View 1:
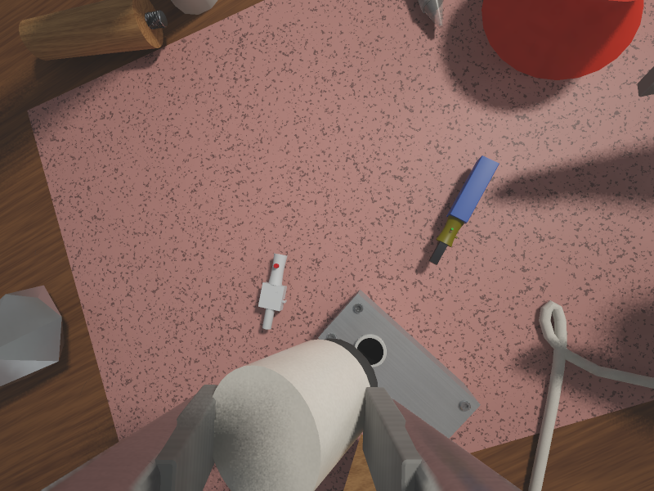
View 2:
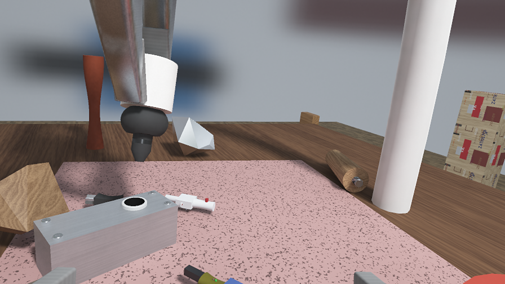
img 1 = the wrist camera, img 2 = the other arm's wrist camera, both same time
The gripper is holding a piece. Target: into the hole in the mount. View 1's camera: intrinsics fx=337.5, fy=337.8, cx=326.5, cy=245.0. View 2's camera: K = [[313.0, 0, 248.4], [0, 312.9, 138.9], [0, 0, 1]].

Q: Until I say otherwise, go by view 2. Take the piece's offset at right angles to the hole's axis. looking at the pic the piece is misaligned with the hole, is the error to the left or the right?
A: to the right

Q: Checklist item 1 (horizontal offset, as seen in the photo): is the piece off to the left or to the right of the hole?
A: Right

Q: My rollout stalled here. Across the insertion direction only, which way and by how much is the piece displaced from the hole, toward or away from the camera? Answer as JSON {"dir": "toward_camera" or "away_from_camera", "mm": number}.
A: {"dir": "away_from_camera", "mm": 2.3}

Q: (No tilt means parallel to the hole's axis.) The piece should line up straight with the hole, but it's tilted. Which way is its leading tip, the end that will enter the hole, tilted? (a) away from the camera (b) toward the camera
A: b

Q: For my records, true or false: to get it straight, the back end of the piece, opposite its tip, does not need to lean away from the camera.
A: True

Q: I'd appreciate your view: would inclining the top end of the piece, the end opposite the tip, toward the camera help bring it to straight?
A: Yes

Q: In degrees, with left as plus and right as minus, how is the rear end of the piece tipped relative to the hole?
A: -7°

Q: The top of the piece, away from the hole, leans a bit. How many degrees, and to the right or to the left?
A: 7° to the right
